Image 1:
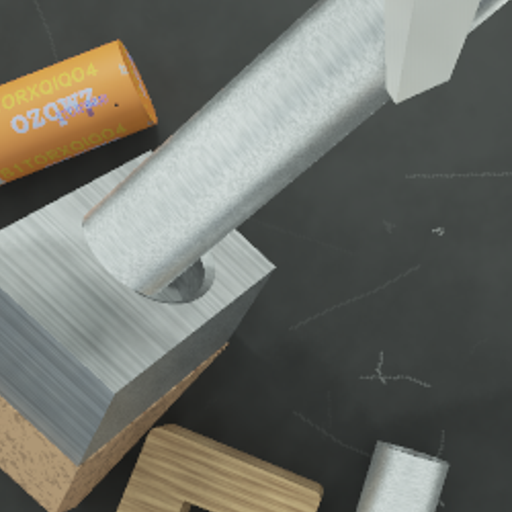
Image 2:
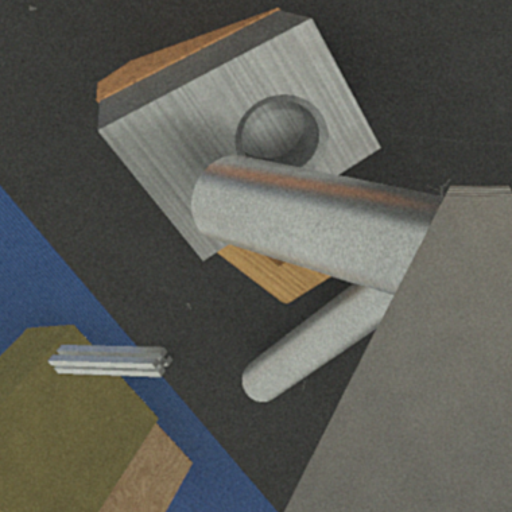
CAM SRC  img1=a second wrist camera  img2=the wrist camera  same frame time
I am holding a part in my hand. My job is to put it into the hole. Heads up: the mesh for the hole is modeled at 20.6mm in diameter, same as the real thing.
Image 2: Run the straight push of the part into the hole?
Not yet. Tilt the part's tail end 30° to the left, pivoting on its leading end. Shift the part 0.0170 m to the right and 0.0077 m toward the top of the picture. Then push it straight in.
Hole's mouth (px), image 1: (163, 259)
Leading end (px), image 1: (124, 252)
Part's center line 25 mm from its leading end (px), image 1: (213, 175)
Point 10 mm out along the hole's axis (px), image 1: (176, 232)
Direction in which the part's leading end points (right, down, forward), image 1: [-0.78, 0.54, 0.33]
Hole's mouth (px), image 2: (283, 139)
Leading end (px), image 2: (230, 197)
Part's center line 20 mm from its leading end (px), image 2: (292, 213)
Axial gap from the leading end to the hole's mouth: 0.0164 m
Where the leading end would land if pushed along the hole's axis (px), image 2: (219, 177)
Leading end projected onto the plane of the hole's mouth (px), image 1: (105, 298)

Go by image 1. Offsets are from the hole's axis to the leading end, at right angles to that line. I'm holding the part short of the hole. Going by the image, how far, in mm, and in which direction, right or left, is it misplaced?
7.8 mm, left

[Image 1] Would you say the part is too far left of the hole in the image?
Yes
